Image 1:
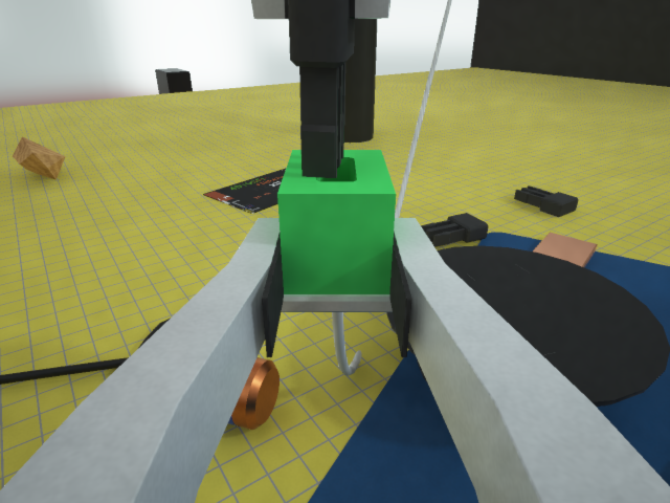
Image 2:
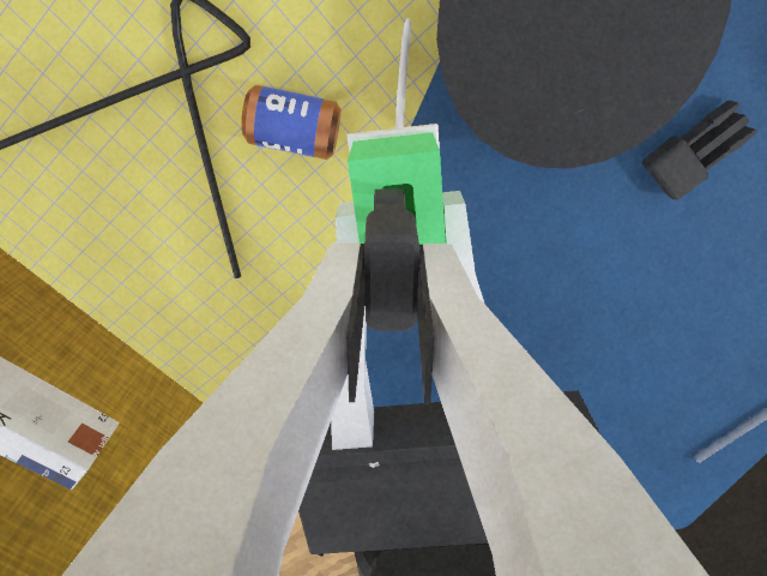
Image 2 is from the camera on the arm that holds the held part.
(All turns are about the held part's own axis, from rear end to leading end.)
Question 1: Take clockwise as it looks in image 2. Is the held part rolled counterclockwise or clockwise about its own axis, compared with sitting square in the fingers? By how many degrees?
0.0 degrees
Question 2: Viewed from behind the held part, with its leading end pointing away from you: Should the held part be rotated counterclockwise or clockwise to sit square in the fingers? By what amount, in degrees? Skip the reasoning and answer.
0.0 degrees
